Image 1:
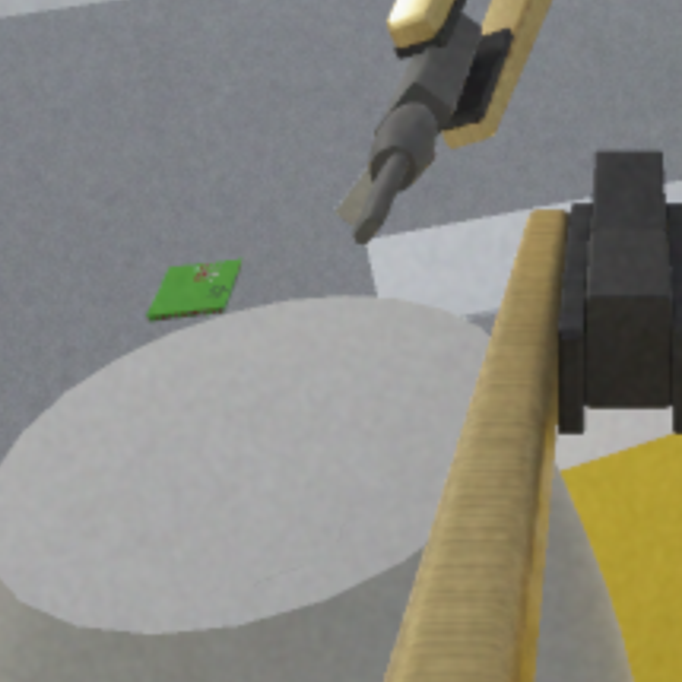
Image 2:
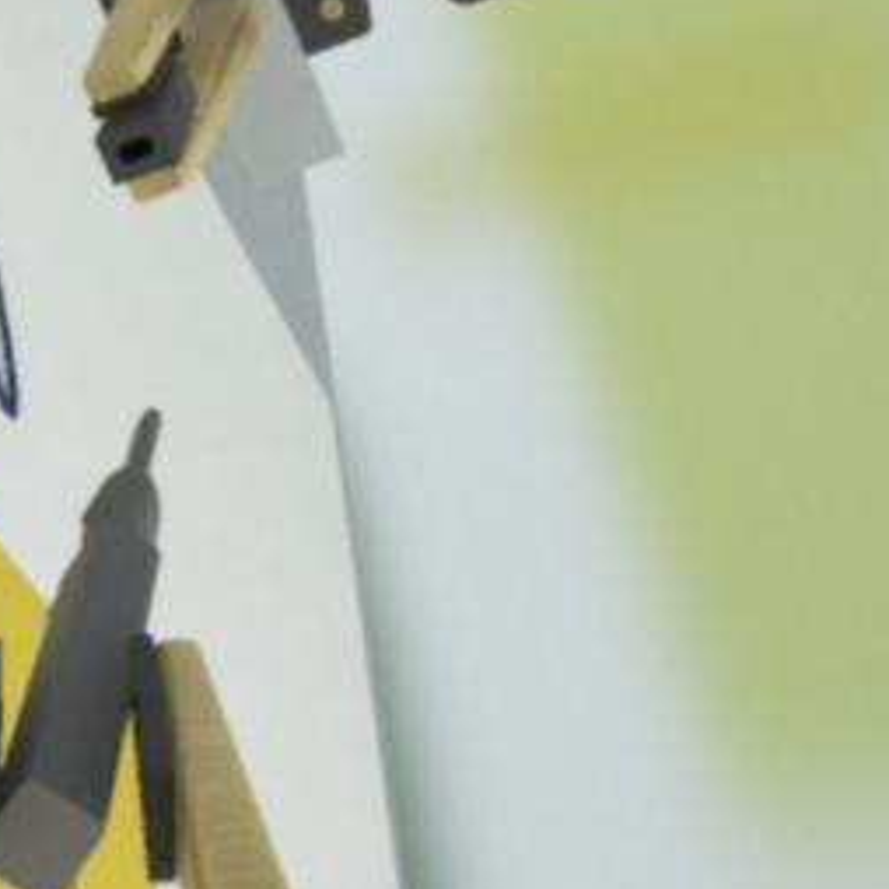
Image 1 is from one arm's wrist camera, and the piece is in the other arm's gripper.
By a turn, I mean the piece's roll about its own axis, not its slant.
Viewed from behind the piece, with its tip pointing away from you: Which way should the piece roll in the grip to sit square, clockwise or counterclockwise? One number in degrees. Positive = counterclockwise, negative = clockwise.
30
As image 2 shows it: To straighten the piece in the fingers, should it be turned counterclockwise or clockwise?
Counterclockwise
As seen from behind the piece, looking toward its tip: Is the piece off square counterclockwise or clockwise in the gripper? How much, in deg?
Clockwise, 30°
